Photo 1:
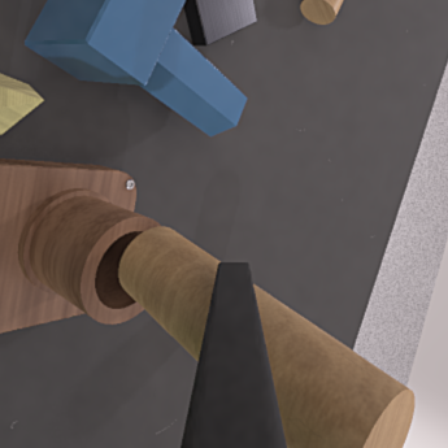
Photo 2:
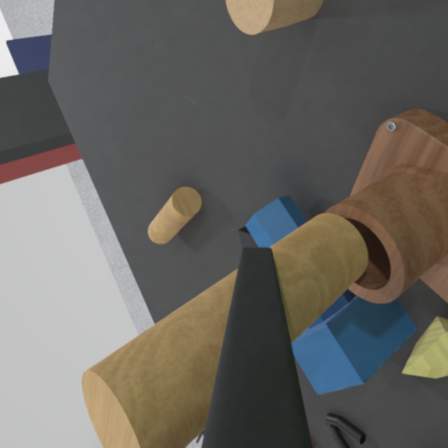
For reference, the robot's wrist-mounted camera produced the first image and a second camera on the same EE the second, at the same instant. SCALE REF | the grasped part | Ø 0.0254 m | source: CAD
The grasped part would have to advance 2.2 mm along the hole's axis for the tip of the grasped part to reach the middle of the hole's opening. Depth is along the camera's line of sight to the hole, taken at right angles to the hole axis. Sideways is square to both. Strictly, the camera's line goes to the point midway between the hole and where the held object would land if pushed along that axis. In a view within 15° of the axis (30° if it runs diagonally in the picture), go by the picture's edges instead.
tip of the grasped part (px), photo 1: [152, 261]
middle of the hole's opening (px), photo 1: [129, 269]
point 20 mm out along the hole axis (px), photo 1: [169, 290]
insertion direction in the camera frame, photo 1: [-0.77, -0.12, 0.63]
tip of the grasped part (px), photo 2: [335, 246]
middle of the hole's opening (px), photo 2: [357, 253]
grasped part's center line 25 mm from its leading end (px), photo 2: [293, 280]
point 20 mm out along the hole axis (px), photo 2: [318, 281]
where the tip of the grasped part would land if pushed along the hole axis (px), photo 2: [339, 243]
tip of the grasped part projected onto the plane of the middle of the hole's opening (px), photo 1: [148, 259]
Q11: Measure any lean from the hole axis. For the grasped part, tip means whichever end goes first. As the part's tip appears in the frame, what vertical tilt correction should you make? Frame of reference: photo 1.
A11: Tip tilted down
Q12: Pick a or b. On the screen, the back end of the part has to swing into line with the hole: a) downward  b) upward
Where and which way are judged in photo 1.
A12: b
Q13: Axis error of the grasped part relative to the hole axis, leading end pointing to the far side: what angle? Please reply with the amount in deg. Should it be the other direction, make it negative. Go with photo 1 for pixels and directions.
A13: 3
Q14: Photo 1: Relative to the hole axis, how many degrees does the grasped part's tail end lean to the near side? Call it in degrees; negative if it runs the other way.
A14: 3
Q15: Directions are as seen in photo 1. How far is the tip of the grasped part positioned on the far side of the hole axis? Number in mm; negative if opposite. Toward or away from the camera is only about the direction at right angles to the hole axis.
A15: 6
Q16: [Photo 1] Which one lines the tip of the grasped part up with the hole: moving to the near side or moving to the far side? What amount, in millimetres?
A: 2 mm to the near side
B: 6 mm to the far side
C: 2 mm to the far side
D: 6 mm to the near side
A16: D
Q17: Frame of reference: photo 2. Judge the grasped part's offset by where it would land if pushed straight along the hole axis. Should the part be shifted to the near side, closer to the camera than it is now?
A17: Yes
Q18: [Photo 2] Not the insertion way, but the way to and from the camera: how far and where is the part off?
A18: 5 mm too far from the camera
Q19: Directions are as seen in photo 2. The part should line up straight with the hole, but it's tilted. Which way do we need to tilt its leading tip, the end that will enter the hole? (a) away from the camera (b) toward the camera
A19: b
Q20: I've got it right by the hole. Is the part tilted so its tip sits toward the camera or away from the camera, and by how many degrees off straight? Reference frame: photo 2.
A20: Tip away from the camera, 9°
